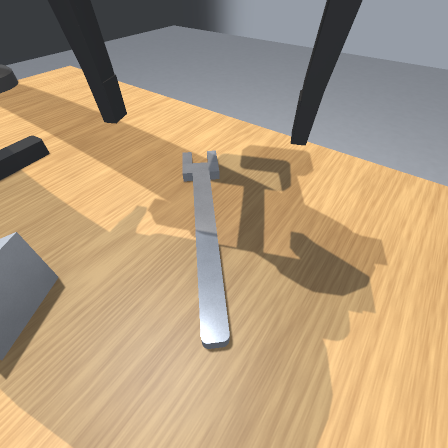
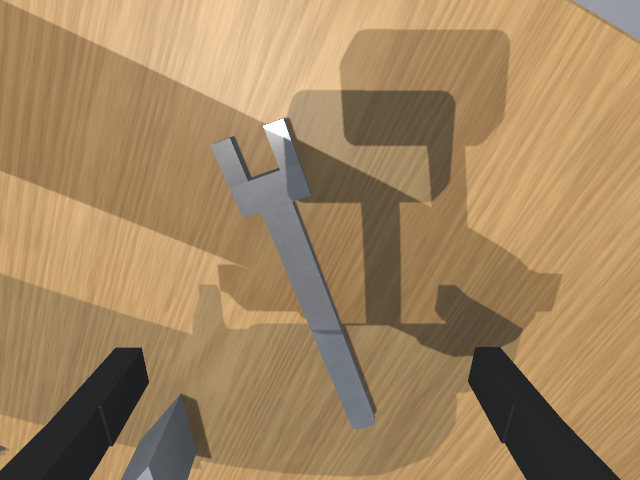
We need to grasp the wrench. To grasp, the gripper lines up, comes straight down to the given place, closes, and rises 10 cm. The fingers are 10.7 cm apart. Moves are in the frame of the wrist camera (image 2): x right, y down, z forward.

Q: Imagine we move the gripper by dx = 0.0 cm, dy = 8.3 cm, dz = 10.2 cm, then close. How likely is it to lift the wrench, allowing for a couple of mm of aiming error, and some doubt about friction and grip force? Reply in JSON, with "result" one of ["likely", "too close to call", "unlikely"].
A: {"result": "unlikely"}

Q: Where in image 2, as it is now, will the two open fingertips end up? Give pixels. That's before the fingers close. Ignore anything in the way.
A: (227, 441) and (400, 440)

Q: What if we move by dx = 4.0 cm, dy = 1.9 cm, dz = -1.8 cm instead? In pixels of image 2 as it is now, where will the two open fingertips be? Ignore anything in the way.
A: (259, 456) and (639, 453)

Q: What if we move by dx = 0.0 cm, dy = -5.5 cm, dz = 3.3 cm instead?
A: (184, 206) and (438, 208)

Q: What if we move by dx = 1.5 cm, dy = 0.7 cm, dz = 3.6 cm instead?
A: (221, 351) and (469, 351)

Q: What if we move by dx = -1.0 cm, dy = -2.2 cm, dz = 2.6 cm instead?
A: (152, 287) and (418, 288)

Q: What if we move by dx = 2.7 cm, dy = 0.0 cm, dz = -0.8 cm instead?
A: (222, 374) and (568, 373)

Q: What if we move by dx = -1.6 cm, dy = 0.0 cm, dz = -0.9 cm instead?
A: (76, 376) and (431, 375)

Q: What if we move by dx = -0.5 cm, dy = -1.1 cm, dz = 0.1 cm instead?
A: (132, 329) and (455, 329)
